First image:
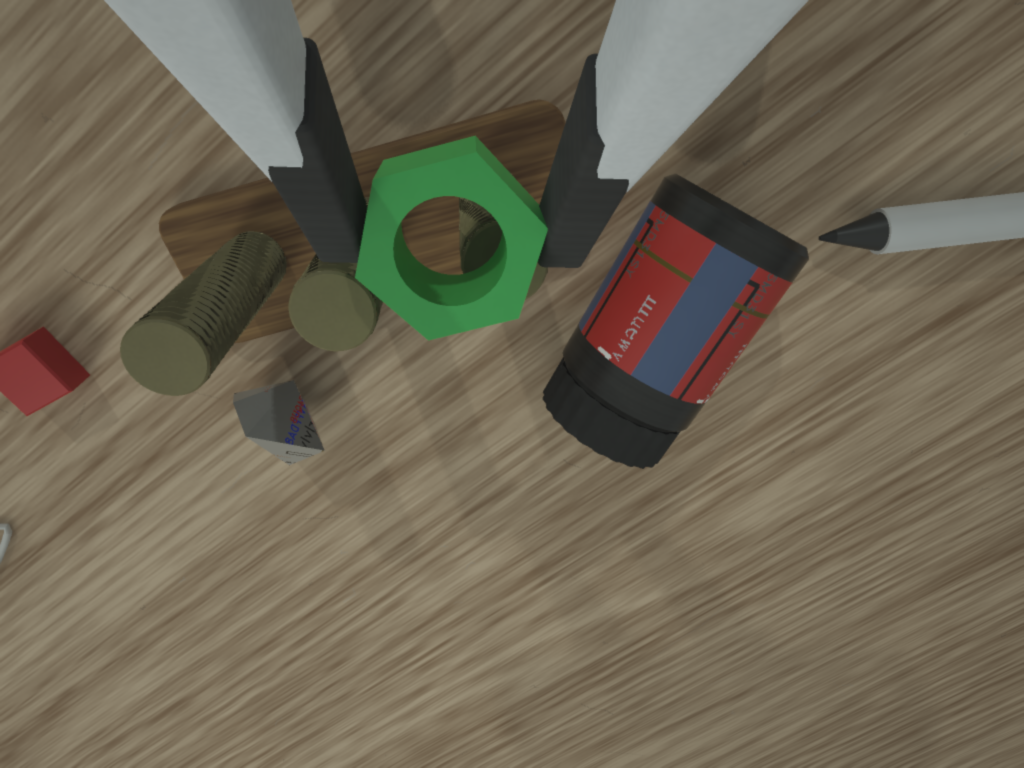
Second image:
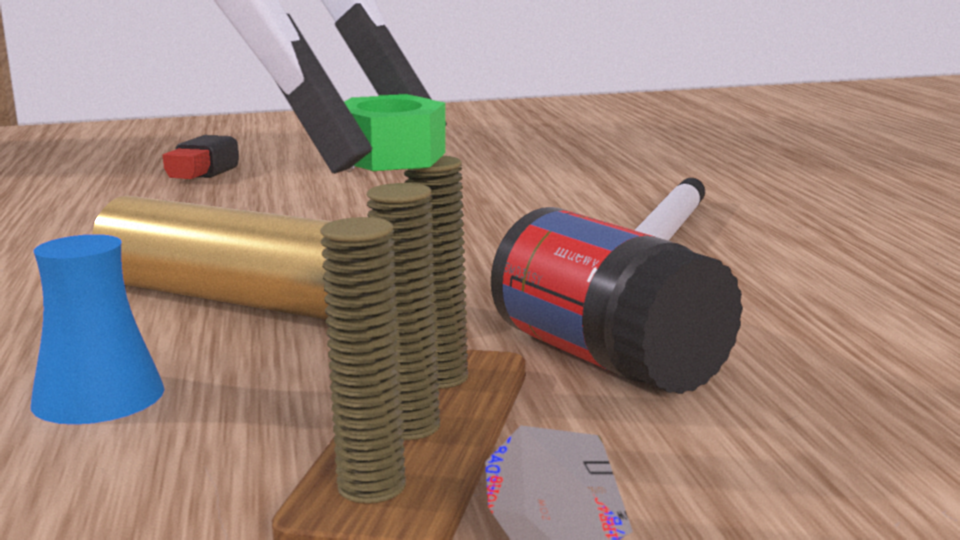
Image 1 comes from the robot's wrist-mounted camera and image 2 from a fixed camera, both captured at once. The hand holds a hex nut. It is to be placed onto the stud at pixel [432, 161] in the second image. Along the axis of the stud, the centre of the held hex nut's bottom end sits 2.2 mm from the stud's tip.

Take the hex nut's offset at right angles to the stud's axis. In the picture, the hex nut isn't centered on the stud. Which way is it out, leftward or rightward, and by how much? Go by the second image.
Leftward, 11 mm

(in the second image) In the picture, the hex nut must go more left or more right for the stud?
More right

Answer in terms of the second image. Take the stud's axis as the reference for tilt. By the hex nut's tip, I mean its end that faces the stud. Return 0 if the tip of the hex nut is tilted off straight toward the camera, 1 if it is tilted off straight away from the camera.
1

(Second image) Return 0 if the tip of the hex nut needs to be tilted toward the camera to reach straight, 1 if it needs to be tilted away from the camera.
0

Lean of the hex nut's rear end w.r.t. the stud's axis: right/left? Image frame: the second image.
Right

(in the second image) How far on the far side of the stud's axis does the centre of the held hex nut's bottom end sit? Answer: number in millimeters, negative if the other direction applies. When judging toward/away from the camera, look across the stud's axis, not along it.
-4

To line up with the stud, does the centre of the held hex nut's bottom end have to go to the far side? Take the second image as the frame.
Yes

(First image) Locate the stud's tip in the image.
(505, 265)

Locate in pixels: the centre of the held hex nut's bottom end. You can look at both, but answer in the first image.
(452, 226)

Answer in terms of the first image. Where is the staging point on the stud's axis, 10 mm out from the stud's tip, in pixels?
(509, 283)

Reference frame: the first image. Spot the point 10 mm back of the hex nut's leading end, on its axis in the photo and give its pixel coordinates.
(451, 245)

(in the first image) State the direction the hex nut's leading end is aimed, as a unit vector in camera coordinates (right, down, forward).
[-0.06, -0.52, 0.85]

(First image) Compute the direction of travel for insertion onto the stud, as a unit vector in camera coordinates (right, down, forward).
[-0.08, -0.48, 0.87]

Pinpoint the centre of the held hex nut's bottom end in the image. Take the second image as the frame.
(390, 157)

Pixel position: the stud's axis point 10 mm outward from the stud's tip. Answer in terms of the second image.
(431, 123)

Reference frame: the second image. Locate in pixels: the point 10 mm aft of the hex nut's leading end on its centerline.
(389, 119)

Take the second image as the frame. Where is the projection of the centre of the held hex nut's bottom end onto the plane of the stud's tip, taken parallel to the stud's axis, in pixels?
(390, 165)

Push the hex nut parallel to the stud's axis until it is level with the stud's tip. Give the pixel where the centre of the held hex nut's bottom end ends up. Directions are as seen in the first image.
(452, 223)

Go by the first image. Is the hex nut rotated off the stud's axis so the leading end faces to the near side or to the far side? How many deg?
2° to the near side

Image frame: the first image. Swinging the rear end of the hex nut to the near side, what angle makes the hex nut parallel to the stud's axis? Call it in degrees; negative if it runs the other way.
2
